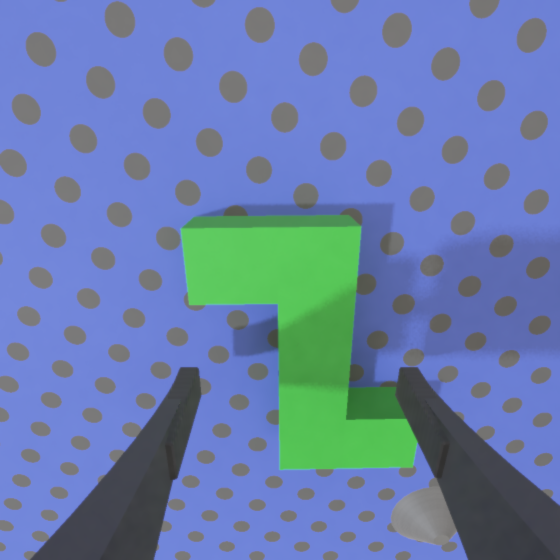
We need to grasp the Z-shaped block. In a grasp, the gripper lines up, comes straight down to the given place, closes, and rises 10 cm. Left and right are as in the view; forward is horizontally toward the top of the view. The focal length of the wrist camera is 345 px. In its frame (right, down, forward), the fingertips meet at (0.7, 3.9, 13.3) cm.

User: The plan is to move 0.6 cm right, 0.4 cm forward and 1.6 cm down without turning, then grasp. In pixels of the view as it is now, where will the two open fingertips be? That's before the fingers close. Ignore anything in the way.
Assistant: (220, 349) and (398, 349)

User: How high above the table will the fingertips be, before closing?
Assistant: 0.6 cm

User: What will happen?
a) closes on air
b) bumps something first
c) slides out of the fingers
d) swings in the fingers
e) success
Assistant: e
